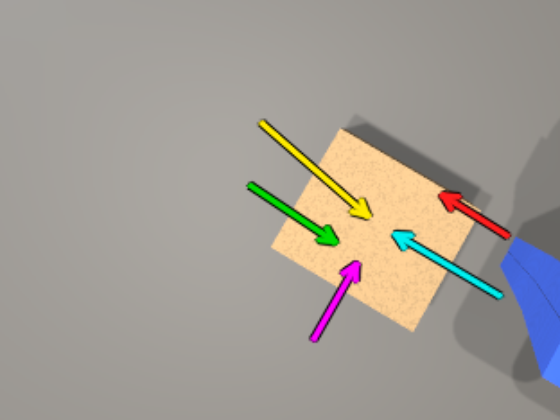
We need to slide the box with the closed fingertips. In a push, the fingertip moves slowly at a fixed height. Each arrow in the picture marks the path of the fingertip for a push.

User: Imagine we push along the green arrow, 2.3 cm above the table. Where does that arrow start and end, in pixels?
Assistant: From (250, 185) to (334, 241)

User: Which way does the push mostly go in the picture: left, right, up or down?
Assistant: right

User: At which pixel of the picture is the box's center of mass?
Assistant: (376, 222)

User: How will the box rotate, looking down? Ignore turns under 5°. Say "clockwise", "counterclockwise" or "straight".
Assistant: counterclockwise
